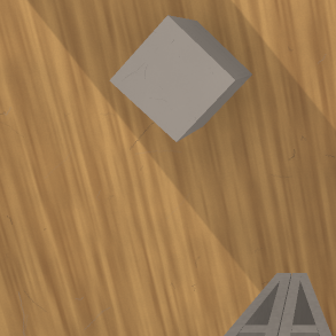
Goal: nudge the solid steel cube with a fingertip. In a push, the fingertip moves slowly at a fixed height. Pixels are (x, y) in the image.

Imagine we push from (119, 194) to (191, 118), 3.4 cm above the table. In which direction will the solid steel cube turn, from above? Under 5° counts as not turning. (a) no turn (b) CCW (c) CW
b
